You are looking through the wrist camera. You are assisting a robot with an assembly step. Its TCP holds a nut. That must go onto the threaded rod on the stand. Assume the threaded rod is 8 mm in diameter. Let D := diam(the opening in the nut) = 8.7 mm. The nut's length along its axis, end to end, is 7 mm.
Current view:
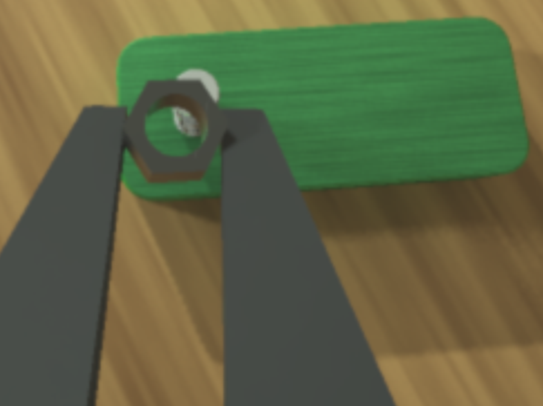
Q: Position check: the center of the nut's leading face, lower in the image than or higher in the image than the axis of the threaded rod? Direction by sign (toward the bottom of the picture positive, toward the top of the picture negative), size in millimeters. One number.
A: +8.2
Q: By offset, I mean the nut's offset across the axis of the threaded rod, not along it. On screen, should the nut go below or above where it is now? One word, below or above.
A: above
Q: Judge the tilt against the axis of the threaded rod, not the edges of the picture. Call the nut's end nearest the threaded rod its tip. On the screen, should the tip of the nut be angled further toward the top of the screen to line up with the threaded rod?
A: Yes
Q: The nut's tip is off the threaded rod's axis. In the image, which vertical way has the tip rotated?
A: Down
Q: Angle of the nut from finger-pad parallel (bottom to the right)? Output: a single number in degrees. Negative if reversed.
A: -7
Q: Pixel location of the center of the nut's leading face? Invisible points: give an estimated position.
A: (171, 137)
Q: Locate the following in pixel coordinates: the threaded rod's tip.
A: (195, 93)
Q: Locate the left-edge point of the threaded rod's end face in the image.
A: (172, 92)
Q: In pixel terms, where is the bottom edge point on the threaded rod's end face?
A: (195, 117)
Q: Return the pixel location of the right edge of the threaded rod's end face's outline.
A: (219, 93)
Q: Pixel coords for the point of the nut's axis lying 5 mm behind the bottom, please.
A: (175, 127)
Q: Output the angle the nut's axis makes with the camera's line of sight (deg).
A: 15°
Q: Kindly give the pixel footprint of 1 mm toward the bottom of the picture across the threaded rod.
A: 6.2
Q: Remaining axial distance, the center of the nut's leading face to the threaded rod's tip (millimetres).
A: Hard to tell when looking along the axis: probably 1 to 16 mm. A look from the side would help.
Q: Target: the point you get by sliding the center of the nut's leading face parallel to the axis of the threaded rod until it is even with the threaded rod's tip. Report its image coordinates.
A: (173, 144)
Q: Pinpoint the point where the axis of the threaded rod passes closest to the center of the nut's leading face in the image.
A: (196, 80)
